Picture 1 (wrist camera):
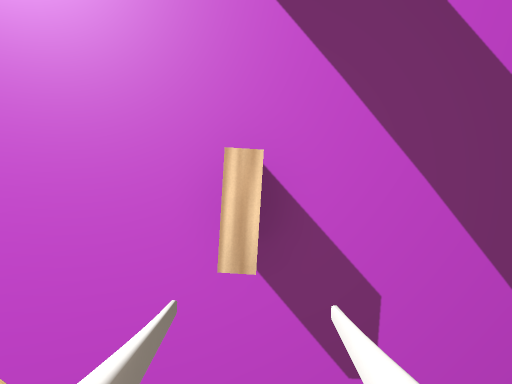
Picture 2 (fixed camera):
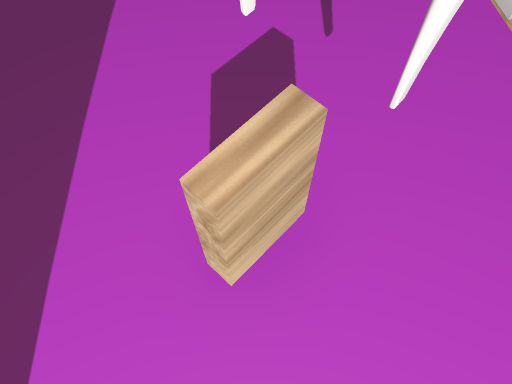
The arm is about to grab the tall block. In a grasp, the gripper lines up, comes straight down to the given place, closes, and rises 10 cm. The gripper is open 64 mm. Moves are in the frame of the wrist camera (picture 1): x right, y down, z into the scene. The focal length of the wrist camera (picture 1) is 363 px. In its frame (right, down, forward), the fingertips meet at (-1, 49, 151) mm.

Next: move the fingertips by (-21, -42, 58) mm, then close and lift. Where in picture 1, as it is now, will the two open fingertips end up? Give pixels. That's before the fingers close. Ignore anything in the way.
(161, 201) and (273, 204)

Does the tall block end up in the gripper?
Yes.
